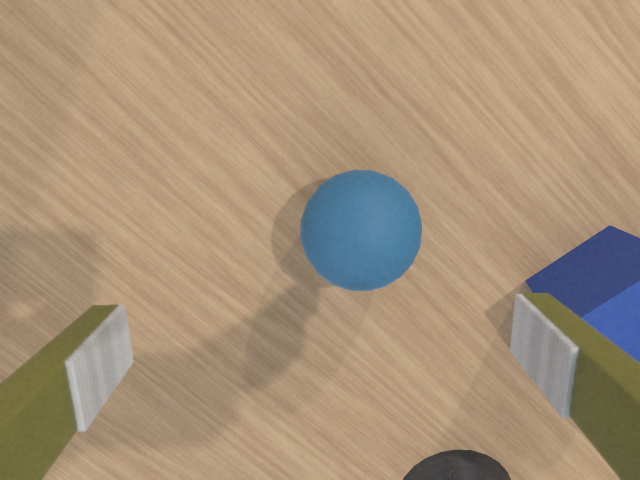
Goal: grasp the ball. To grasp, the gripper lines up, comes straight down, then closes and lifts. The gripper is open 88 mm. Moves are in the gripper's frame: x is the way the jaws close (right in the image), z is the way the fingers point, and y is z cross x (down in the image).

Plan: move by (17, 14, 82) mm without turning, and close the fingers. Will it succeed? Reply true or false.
true

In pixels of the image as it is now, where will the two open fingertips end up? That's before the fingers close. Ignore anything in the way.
(252, 268) and (472, 262)

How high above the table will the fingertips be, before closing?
29 mm
